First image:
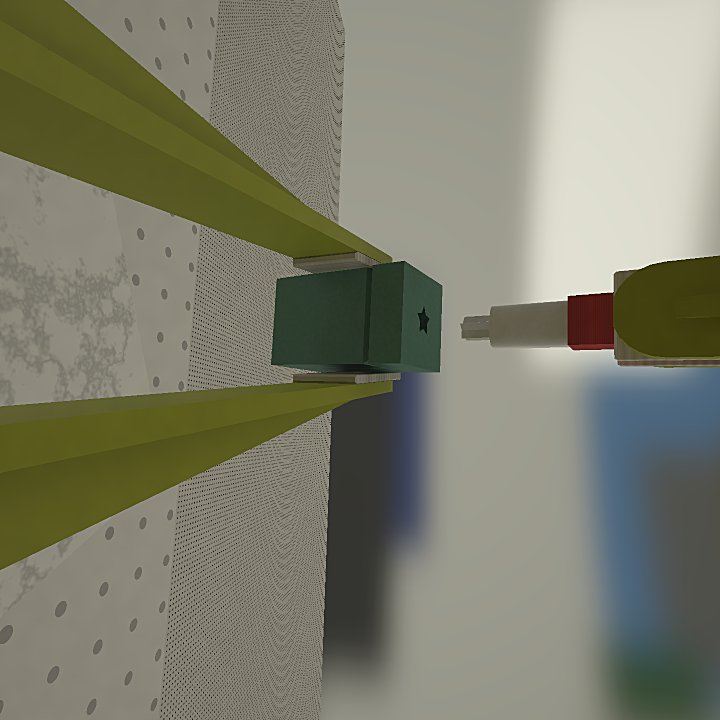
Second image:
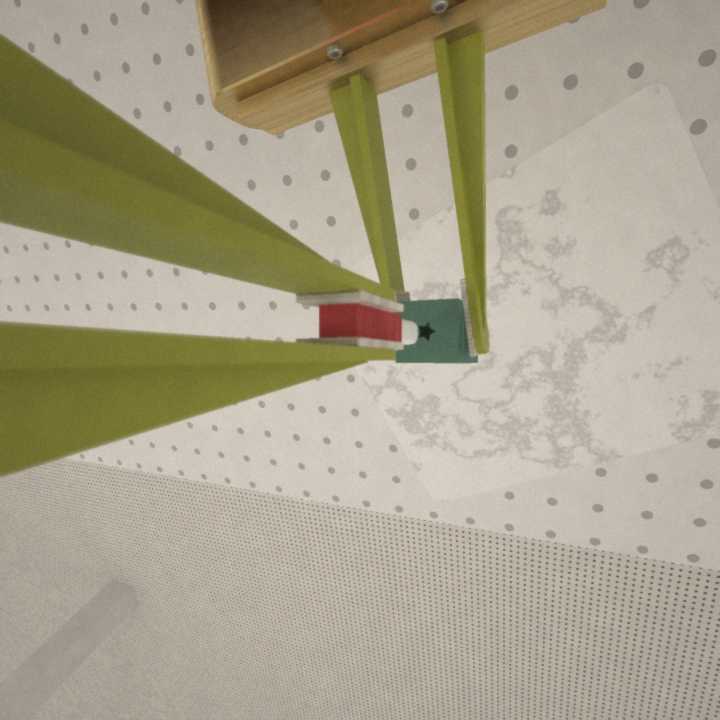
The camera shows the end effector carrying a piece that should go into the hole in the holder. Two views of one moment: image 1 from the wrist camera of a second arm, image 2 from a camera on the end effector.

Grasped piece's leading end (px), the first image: [464, 329]
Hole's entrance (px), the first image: [423, 320]
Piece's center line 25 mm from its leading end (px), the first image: [604, 322]
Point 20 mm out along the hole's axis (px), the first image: [522, 314]
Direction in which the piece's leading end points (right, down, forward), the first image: [-0.85, 0.01, 0.53]
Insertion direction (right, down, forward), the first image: [-0.85, 0.01, 0.53]
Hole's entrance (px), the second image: [425, 331]
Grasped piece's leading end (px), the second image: [410, 334]
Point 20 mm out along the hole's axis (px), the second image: [404, 327]
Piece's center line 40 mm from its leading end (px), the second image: [351, 323]
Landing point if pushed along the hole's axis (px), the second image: [419, 335]
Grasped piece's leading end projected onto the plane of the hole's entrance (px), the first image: [425, 331]
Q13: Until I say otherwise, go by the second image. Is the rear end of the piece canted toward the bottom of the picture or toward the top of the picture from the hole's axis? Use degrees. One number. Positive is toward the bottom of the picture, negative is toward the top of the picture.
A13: 0
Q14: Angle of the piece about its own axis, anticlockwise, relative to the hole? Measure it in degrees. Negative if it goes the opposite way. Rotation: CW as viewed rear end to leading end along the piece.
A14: 0
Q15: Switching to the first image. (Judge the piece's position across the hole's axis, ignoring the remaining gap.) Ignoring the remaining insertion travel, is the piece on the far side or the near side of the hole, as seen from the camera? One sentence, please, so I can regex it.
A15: It is on the far side.
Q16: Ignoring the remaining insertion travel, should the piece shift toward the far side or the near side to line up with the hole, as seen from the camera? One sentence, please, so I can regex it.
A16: It should shift toward the near side.
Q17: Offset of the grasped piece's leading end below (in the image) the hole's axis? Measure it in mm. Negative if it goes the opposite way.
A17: 2
